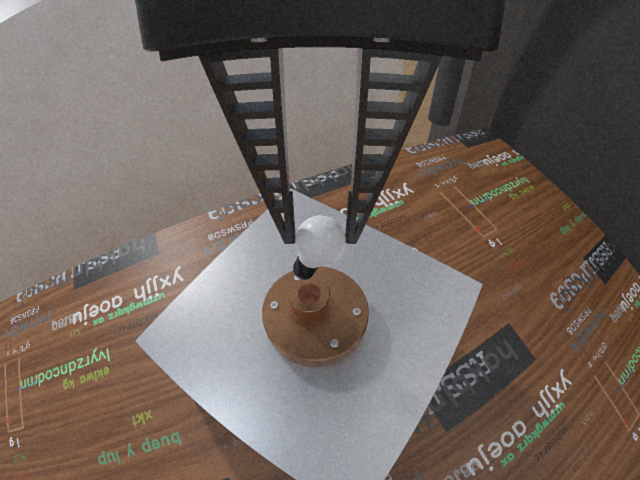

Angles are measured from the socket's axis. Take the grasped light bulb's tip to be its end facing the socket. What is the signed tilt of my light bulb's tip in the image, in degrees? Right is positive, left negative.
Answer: -21°

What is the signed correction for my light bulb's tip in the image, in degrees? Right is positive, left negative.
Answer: 21°

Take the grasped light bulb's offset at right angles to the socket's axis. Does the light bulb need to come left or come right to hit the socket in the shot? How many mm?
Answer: Right, 3 mm

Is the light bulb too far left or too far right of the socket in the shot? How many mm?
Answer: Left, 3 mm

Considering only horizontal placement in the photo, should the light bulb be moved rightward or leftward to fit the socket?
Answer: It should be moved rightward.

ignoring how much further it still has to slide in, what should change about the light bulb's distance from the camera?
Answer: make it closer

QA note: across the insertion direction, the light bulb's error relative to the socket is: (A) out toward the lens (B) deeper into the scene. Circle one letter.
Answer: B
